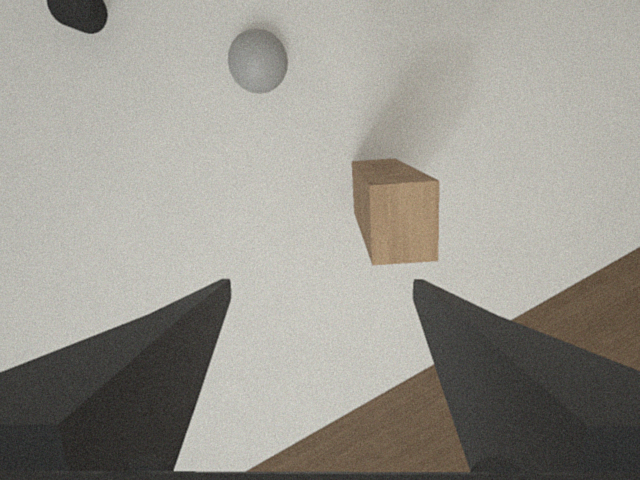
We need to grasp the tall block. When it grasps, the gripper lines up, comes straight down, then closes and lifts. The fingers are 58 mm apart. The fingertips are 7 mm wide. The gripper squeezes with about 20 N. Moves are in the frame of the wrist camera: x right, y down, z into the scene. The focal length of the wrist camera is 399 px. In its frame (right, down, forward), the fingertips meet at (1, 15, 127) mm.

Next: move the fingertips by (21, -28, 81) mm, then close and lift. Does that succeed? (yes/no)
no

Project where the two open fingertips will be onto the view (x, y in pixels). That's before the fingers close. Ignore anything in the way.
(305, 216) and (416, 216)

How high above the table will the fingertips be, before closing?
81 mm

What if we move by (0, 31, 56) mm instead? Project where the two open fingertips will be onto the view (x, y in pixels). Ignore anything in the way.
(258, 340) and (384, 340)

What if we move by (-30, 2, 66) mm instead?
(200, 274) and (320, 275)

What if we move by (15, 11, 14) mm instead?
(282, 313) and (445, 313)

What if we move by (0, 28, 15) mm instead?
(240, 360) and (402, 360)
